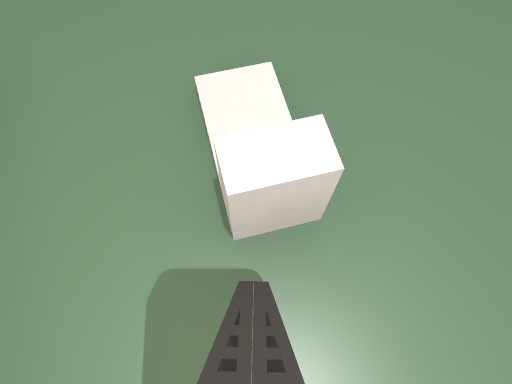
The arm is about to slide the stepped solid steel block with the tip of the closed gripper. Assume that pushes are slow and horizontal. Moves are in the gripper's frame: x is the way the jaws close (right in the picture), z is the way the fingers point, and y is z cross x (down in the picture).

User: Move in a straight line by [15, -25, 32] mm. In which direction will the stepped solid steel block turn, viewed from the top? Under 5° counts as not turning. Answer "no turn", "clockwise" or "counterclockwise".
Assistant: counterclockwise

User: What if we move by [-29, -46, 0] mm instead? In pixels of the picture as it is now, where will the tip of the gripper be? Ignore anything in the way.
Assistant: [129, 132]

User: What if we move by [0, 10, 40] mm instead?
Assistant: [254, 240]

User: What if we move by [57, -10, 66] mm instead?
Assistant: [389, 168]

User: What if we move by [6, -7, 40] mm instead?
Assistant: [272, 201]

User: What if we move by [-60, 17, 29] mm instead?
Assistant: [93, 269]

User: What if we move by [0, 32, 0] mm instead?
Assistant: [251, 365]

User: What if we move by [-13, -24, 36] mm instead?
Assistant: [218, 161]
